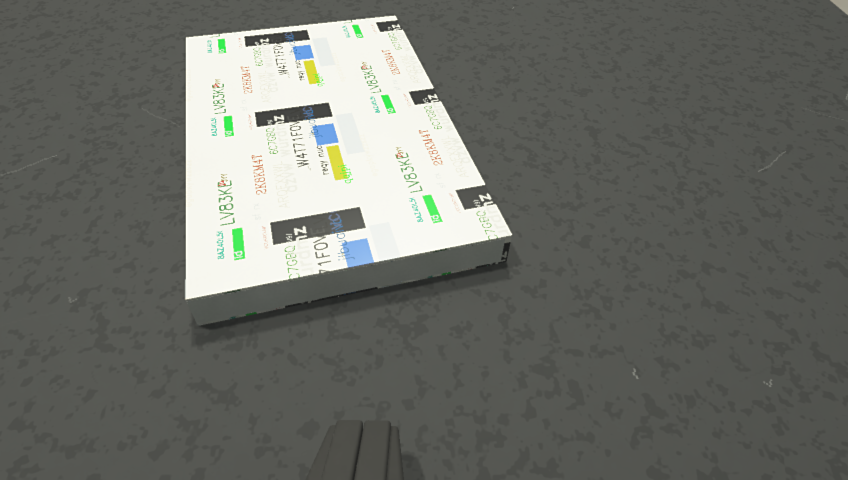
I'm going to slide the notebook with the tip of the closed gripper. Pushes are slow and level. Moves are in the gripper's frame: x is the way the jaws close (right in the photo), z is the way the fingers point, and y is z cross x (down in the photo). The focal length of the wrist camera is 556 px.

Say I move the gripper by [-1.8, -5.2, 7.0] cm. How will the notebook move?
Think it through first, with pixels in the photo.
The push goes from [363, 450] to [328, 183].
In the photo, it goes mostly up.
The center of mass is at [321, 132]. Projected to the push's height, it's at [320, 128].
The push's line passes through the center of mass.
Pushing up, through the center of mass, slides it with almost no turn.
Answer: It slides along with almost no turn.
